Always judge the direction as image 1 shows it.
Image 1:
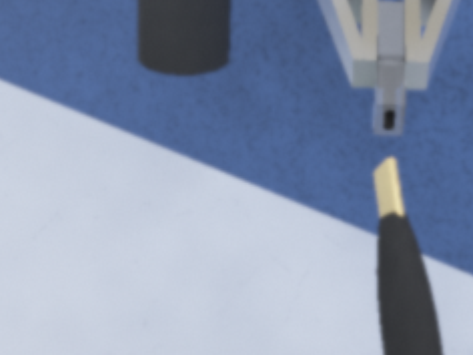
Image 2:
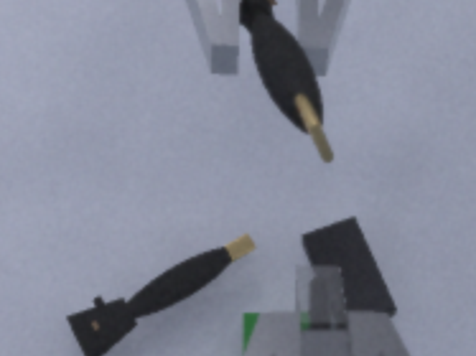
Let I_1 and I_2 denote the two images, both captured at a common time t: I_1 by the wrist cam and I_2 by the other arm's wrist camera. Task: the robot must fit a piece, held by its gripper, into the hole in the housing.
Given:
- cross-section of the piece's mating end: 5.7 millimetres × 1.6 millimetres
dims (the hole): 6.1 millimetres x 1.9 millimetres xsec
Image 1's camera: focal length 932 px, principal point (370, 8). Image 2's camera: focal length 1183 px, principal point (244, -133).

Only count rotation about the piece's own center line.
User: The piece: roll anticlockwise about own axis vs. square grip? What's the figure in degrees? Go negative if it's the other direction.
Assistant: -24
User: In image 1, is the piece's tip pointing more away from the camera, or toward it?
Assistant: Away
